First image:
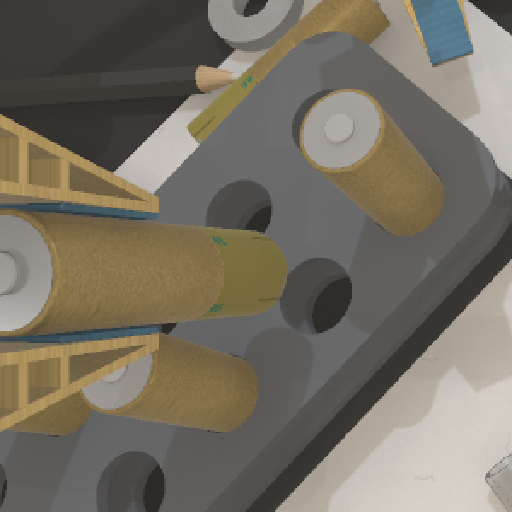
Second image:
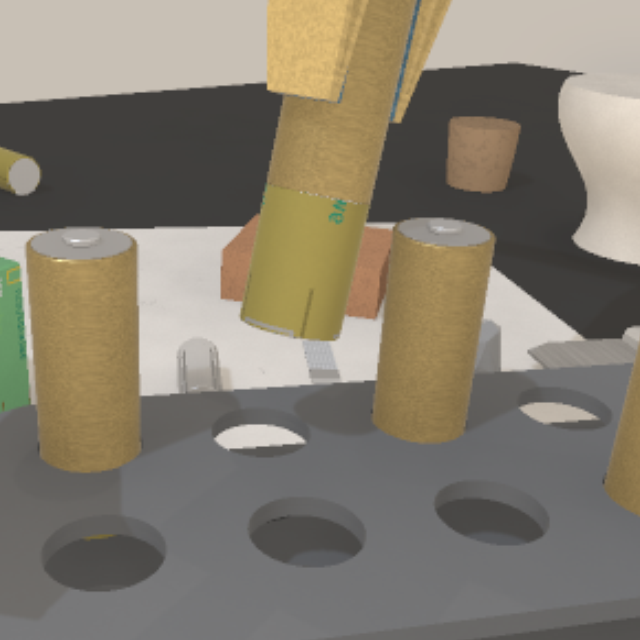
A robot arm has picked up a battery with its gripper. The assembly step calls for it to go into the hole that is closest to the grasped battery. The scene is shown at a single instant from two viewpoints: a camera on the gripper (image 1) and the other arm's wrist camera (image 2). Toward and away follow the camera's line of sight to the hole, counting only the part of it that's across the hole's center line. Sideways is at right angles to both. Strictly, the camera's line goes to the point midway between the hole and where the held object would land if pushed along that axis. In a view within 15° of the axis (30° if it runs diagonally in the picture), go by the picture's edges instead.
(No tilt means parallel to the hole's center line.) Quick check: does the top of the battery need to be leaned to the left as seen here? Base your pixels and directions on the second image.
Yes.
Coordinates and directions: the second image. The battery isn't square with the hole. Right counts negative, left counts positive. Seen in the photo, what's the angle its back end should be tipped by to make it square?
9°
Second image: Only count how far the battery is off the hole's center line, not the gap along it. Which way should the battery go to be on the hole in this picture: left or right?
left
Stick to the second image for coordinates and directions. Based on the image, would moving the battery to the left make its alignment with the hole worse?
No
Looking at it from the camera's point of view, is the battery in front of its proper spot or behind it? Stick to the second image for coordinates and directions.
front
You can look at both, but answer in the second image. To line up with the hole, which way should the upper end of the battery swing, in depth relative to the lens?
Toward the lens
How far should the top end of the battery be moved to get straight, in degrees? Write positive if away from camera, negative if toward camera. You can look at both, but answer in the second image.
-13°
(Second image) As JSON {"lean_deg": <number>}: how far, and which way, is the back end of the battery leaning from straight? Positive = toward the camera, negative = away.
{"lean_deg": -13}
